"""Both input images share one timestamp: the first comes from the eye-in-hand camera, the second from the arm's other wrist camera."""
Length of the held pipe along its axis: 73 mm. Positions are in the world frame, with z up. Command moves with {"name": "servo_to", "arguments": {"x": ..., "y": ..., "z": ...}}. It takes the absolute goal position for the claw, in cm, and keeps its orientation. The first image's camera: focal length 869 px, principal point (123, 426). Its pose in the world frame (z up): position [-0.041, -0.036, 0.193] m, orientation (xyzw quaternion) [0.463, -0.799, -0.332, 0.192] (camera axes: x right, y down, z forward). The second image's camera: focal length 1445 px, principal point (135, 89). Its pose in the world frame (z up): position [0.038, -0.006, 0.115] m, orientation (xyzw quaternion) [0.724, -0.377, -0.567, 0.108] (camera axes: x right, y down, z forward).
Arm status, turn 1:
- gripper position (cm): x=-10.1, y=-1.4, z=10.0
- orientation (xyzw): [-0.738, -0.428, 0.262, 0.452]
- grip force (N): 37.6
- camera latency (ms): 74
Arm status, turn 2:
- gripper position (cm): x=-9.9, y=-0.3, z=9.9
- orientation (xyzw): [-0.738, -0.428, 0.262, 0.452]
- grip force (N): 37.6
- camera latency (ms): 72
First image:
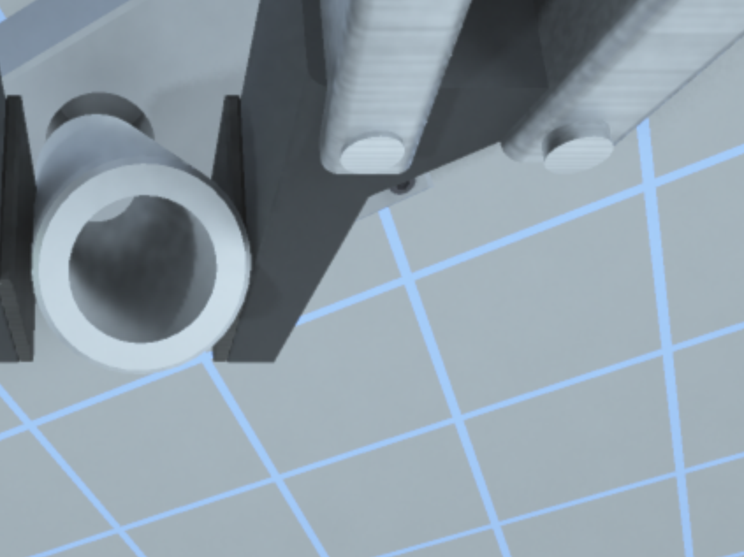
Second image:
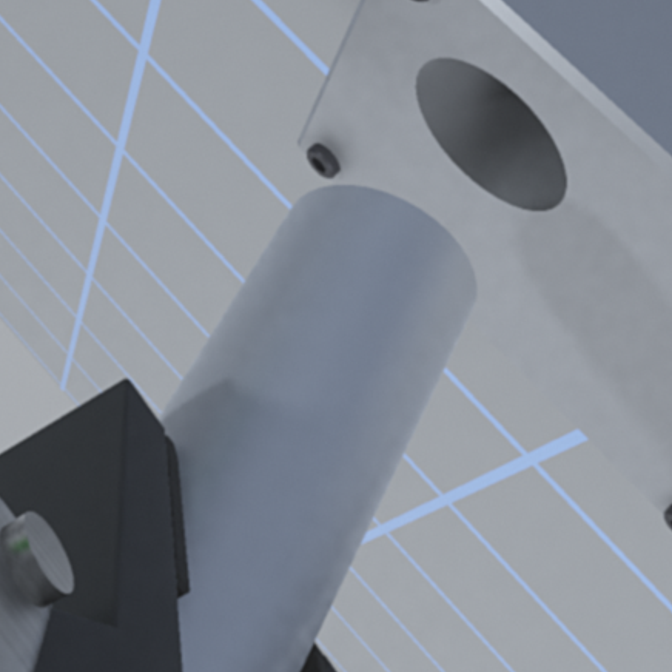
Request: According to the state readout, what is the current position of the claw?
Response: x=-9.9, y=-0.3, z=9.9
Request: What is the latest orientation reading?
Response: [-0.738, -0.428, 0.262, 0.452]
